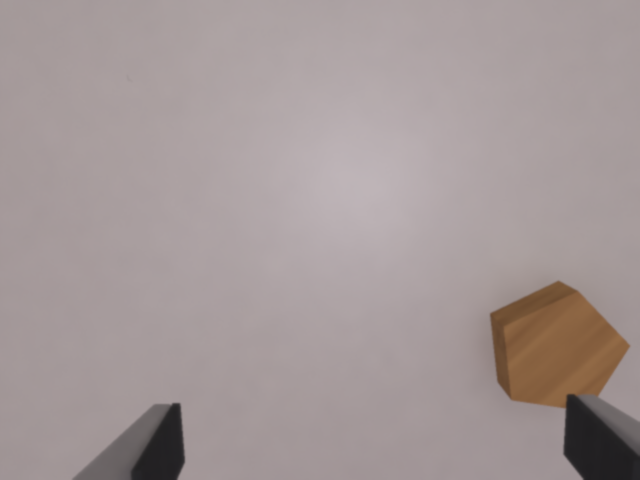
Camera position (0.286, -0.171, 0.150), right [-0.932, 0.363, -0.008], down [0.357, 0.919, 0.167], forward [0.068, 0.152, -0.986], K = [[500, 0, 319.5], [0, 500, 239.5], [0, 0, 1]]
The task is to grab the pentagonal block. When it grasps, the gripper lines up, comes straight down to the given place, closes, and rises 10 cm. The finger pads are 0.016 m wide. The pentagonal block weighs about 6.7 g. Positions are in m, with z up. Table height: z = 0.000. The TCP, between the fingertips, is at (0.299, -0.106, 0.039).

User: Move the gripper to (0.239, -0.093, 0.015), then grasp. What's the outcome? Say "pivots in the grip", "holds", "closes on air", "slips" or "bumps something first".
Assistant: closes on air

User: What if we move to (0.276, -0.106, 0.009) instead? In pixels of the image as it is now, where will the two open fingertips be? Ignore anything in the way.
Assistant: (280, 352) and (590, 344)

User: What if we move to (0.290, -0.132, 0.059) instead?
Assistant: (142, 358) and (619, 347)
